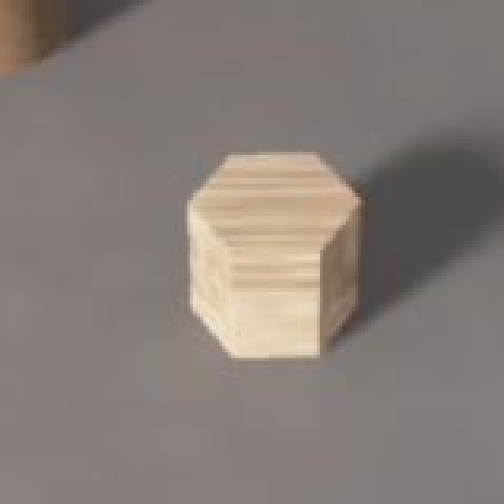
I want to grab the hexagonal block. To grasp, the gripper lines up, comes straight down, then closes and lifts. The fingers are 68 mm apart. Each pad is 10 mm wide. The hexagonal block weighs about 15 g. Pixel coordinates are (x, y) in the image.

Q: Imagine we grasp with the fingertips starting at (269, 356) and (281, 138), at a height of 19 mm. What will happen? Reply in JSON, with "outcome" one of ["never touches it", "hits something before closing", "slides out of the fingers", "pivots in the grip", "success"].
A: {"outcome": "success"}
